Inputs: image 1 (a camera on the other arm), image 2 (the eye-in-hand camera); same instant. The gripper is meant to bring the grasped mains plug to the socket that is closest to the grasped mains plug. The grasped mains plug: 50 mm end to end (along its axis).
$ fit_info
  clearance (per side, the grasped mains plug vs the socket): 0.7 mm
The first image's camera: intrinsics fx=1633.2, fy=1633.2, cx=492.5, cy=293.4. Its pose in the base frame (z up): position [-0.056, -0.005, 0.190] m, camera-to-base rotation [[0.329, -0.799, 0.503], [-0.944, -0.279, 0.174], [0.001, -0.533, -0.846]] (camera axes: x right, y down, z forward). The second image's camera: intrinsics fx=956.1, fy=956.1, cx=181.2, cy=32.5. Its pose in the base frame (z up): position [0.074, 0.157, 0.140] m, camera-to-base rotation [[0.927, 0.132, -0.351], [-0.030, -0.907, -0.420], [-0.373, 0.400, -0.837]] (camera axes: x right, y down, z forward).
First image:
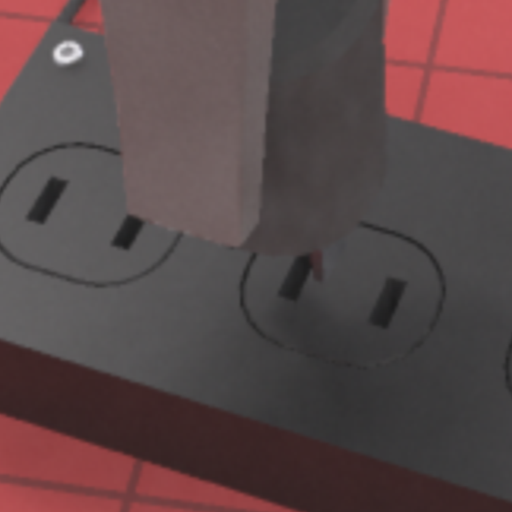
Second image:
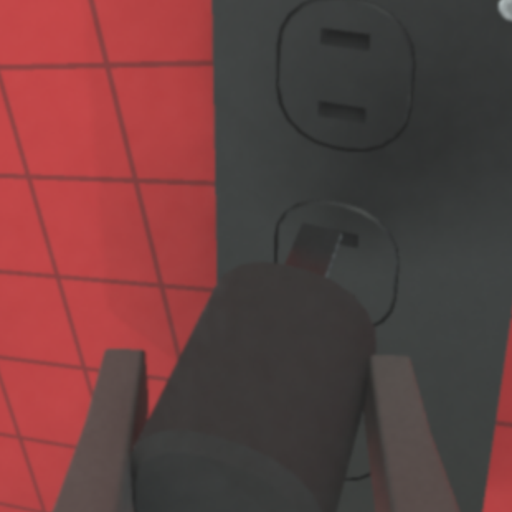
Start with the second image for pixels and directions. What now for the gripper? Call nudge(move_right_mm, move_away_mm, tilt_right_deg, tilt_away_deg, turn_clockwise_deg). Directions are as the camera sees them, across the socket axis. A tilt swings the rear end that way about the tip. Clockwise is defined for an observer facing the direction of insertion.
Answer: nudge(2.7, 6.4, -1, -2, -3)
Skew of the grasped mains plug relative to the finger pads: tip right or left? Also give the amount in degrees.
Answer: 17 degrees right
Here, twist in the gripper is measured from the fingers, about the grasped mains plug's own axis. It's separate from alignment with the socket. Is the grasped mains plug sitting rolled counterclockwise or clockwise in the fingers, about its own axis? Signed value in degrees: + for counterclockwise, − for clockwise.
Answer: -3
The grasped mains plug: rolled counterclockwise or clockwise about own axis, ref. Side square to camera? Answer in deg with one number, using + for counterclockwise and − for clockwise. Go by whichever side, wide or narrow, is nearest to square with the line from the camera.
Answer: 11
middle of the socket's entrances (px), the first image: [342, 288]
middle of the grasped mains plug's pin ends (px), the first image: [284, 247]
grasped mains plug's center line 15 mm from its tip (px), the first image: [276, 177]
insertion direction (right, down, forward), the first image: [0.00, 0.53, 0.85]
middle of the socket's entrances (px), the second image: [334, 267]
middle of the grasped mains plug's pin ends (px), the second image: [318, 260]
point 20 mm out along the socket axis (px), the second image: [303, 346]
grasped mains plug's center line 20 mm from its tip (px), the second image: [286, 347]
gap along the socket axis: 7.6 mm
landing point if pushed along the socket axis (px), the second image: [330, 233]
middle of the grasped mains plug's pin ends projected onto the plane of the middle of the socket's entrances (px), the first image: [290, 279]
